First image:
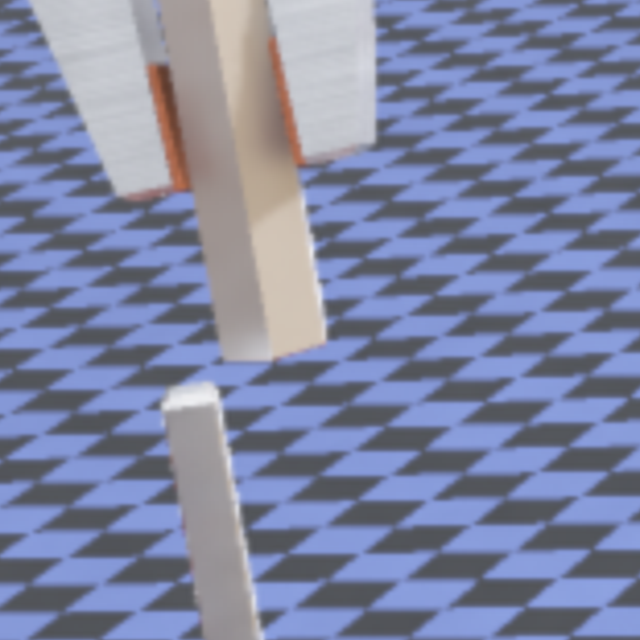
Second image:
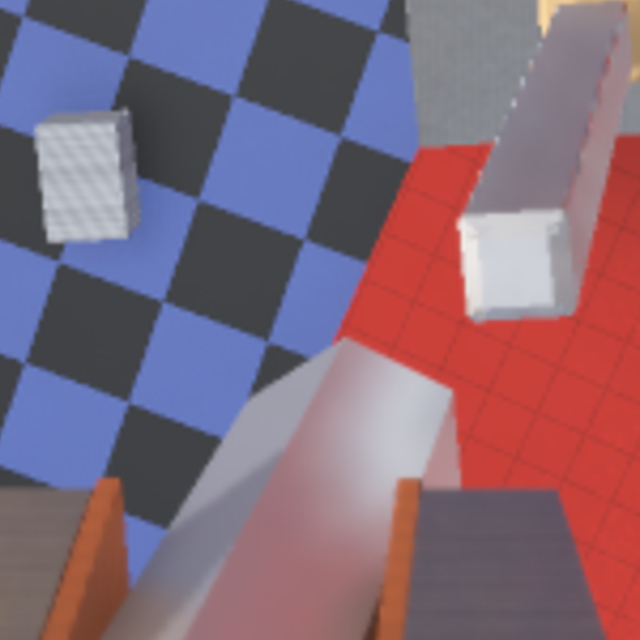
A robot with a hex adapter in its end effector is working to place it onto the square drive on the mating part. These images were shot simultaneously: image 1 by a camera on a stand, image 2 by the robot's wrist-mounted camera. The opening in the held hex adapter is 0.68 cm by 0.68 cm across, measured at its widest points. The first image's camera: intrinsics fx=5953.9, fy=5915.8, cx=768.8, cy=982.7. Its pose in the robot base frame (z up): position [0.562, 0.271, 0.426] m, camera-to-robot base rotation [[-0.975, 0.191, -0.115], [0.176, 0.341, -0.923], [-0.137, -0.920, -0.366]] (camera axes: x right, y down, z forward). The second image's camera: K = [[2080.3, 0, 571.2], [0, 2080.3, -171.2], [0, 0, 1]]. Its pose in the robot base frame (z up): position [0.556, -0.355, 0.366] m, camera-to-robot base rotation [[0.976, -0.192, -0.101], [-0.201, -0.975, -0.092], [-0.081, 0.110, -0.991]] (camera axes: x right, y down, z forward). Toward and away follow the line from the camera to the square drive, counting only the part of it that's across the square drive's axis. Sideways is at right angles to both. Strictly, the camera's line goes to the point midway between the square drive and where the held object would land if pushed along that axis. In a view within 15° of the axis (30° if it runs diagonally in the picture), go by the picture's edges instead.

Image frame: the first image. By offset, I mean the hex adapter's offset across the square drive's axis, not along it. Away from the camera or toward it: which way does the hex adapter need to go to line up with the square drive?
toward
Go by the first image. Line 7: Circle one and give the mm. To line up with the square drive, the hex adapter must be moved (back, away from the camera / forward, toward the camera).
Forward, toward the camera, 9 mm
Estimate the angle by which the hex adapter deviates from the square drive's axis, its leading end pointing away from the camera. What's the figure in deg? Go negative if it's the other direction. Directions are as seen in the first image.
0
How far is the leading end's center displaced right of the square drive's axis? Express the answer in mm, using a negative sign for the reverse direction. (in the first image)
+11
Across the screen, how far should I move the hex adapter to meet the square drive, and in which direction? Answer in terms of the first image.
11 mm to the left
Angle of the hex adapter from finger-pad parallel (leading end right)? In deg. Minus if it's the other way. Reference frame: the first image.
-5
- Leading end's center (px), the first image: (275, 345)
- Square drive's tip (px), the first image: (187, 389)
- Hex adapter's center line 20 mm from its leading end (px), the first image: (245, 178)
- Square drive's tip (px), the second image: (515, 272)
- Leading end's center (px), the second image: (356, 451)
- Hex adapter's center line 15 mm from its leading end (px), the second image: (302, 571)
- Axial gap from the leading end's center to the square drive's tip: 1 mm
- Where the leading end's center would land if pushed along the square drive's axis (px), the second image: (359, 443)
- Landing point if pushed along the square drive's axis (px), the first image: (276, 353)
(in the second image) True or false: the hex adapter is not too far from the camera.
False
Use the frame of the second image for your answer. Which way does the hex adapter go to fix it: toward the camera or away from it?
Toward the camera, 13 mm.
